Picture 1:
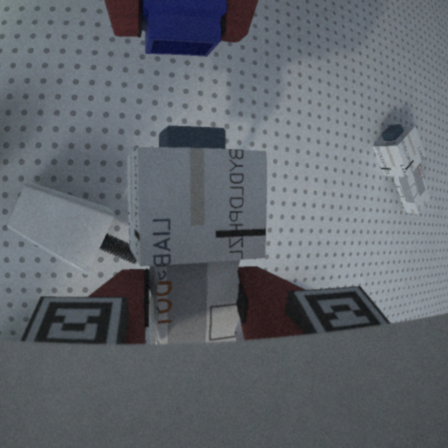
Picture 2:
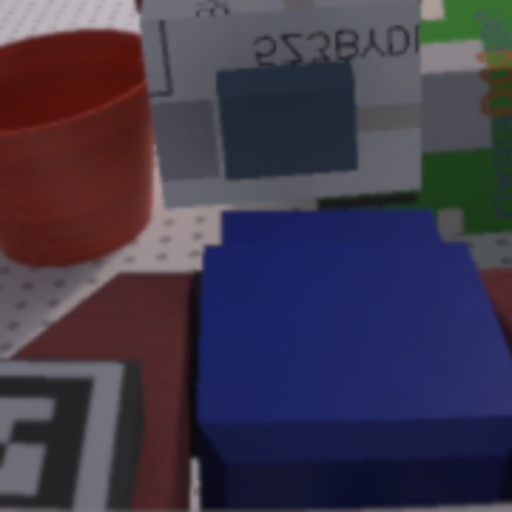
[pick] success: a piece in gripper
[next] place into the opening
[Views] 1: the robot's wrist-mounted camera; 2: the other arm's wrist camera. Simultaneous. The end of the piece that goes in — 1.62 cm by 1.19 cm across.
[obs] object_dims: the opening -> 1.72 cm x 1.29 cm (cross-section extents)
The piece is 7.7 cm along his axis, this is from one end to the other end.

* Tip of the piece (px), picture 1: (190, 129)
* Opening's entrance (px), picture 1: (180, 48)
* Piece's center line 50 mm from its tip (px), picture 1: (191, 301)
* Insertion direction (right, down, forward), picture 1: [0.00, -0.97, -0.24]
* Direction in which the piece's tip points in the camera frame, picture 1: [-0.01, -0.99, -0.16]
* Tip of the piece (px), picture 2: (289, 134)
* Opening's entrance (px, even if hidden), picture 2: (323, 279)
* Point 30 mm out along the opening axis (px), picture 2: (303, 153)
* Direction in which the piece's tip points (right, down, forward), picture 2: [0.00, 0.48, -0.88]
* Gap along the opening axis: 26 mm
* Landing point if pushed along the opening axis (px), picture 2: (303, 240)
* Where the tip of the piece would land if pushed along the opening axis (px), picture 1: (190, 44)
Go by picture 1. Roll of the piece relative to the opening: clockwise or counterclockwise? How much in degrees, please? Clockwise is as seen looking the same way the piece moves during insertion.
Clockwise, 5°
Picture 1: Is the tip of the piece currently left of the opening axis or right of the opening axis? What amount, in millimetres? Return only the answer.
Right, 3 mm
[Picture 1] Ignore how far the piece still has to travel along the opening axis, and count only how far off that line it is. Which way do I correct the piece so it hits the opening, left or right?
left
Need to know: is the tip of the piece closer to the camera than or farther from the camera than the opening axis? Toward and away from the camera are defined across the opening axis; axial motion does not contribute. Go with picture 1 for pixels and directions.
Closer
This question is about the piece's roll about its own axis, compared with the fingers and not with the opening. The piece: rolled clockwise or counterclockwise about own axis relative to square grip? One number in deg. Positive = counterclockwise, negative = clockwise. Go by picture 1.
-10
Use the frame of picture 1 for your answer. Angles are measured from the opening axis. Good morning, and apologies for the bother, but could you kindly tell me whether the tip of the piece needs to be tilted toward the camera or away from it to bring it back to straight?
Toward
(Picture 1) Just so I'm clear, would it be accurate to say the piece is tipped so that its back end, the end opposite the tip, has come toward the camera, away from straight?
Yes
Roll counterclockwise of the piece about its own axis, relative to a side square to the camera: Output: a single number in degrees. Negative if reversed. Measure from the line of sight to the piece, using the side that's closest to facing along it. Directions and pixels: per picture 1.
-16
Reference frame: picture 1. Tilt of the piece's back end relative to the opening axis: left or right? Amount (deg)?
Right, 1°
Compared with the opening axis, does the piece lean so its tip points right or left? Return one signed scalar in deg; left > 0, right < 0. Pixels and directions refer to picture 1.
+1
